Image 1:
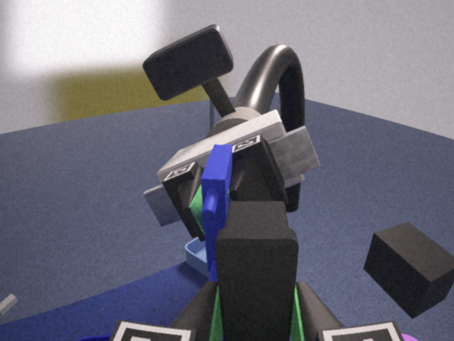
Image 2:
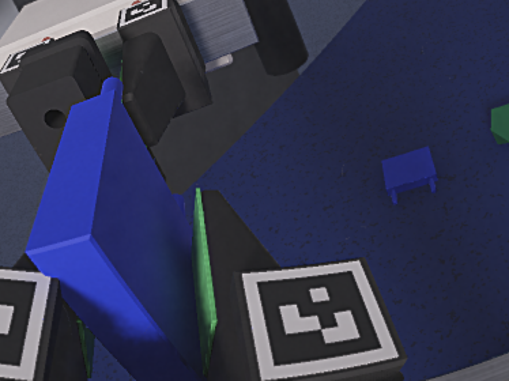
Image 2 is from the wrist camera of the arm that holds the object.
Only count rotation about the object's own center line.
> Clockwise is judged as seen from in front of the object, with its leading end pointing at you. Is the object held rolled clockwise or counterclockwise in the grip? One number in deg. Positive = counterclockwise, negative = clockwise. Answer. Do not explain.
-25
